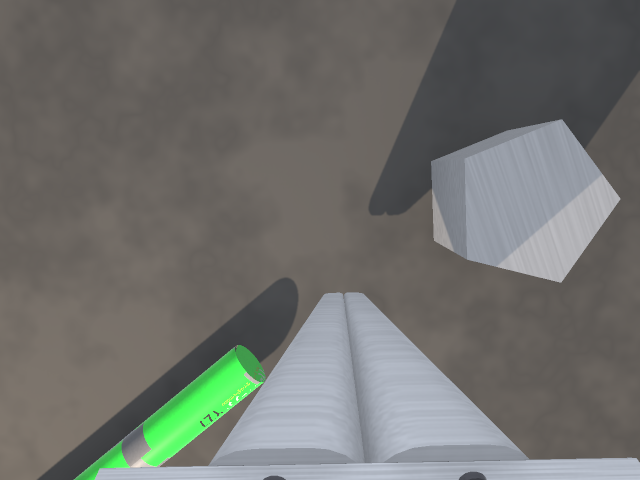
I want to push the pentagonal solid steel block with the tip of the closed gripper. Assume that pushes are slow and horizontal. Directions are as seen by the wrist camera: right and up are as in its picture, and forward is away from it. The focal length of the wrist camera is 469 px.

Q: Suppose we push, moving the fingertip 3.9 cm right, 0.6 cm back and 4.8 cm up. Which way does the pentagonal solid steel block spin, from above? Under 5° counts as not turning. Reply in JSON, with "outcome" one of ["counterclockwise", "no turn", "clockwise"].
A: {"outcome": "clockwise"}
